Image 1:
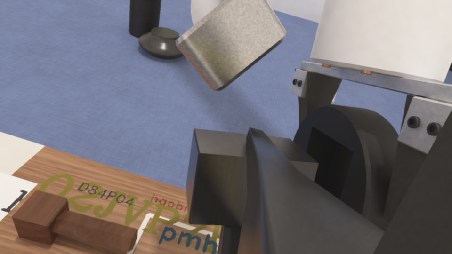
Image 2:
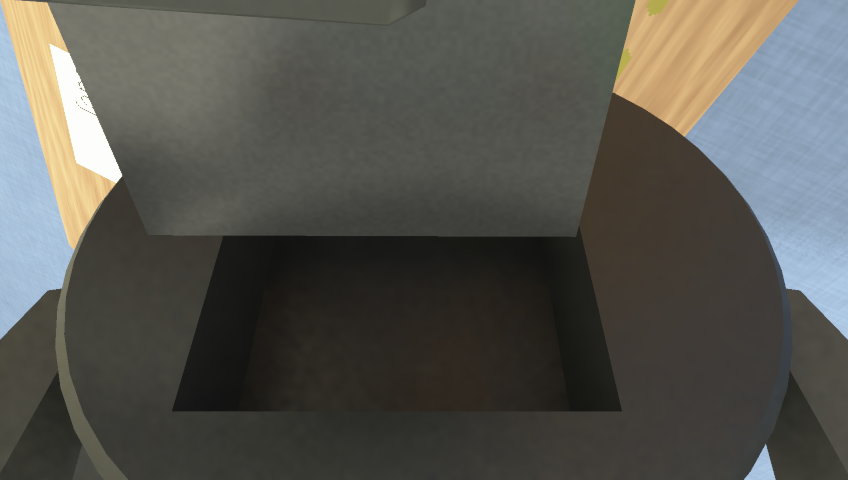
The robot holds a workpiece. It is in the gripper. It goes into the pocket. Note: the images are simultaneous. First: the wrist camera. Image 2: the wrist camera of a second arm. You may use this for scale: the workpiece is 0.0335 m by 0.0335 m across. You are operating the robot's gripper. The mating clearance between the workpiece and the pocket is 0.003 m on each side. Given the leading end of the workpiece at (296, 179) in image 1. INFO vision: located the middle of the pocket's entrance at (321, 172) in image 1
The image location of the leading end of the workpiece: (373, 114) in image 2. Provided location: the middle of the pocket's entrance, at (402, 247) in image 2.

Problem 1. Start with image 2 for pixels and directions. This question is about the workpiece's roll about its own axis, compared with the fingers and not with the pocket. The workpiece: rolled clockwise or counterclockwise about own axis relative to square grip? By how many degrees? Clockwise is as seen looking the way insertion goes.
4° counterclockwise
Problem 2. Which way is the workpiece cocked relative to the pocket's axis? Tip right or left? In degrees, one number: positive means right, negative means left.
0
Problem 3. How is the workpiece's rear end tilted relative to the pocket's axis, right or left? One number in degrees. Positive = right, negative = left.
0
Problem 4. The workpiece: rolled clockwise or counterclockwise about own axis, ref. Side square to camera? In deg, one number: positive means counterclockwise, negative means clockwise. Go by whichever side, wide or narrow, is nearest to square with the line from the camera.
-5
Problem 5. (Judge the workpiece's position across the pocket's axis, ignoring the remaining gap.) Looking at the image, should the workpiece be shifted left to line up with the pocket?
No
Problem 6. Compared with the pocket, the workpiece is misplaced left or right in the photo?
Left
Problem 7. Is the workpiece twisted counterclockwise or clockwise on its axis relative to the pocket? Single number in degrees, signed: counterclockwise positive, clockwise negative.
0
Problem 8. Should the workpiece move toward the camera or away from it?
toward
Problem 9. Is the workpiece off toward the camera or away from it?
away
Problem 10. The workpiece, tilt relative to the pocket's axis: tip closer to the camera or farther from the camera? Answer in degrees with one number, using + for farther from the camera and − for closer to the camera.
0
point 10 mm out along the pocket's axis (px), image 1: (303, 171)
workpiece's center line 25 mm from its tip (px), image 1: (249, 176)
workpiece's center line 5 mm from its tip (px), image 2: (371, 69)
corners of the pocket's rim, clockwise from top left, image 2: (252, 135), (558, 135), (622, 411), (171, 411)
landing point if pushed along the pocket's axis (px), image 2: (380, 221)
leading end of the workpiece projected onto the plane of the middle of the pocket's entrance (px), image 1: (321, 181)
